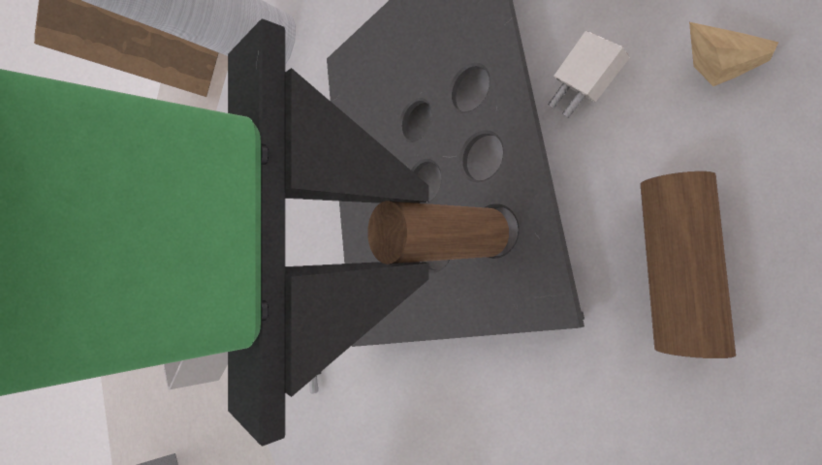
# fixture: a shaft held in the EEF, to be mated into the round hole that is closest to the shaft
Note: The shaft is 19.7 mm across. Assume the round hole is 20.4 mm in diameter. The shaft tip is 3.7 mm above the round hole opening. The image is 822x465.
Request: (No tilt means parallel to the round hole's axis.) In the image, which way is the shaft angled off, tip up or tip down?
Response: Tip up
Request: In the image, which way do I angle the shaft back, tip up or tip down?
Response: Tip down
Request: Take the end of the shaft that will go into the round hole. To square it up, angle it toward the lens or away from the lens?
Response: Away from the lens
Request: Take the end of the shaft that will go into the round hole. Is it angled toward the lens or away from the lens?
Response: Toward the lens
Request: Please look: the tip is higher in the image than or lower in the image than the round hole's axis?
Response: lower
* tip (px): (488, 232)
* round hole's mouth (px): (493, 231)
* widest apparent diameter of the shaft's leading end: 48 px
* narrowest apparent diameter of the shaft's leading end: 40 px
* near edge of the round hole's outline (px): (516, 234)
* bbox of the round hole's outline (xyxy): [473, 206, 516, 255]
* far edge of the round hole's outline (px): (473, 228)
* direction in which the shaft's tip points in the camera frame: [0.74, 0.00, 0.67]
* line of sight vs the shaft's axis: 37°
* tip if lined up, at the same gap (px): (489, 230)
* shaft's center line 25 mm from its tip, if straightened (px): (450, 227)
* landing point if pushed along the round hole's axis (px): (493, 233)
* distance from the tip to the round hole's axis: 1 mm
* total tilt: 6°
